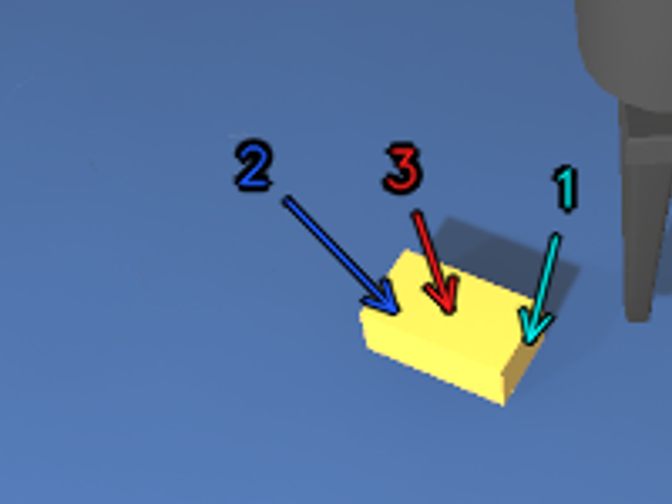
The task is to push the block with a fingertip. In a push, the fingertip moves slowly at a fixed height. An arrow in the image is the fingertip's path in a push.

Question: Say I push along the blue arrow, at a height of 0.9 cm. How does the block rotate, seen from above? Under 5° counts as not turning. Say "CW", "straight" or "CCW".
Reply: CCW
